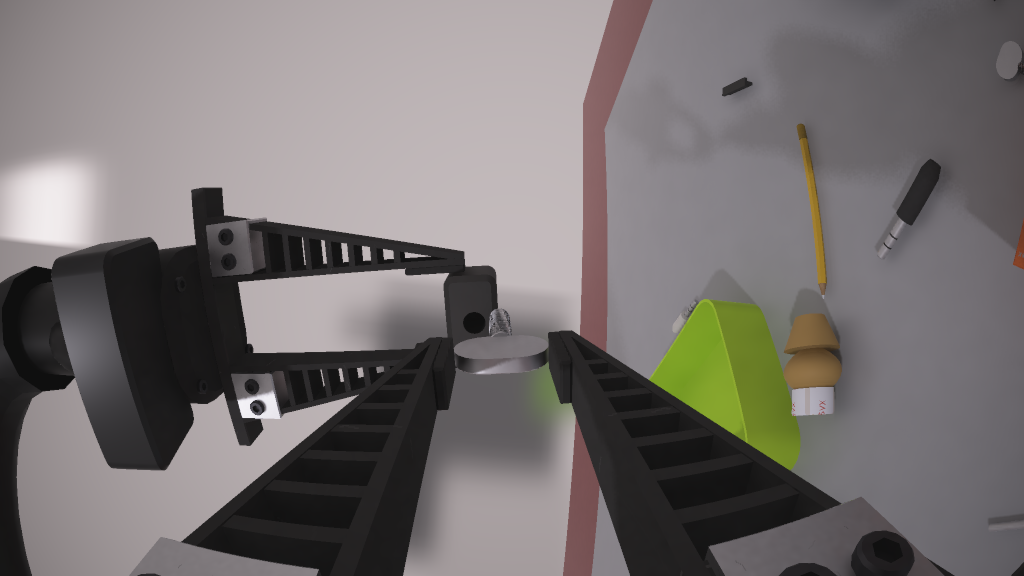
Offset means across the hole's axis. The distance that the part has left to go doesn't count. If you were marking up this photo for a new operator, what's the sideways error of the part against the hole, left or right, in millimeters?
Right, 7.2 mm

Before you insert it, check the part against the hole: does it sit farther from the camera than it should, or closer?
Closer

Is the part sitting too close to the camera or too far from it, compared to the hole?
Too close

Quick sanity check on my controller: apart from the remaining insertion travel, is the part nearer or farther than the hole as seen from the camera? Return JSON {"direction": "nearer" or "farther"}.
{"direction": "nearer"}
